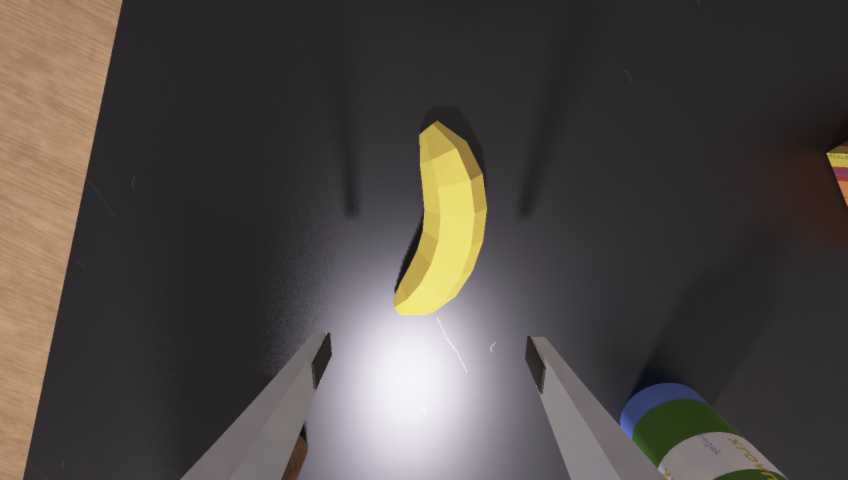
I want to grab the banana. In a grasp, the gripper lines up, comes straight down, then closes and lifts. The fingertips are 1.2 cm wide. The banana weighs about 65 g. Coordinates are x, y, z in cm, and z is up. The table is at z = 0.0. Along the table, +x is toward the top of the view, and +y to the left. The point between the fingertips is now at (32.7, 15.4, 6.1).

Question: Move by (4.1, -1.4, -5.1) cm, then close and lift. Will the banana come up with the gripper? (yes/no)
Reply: yes
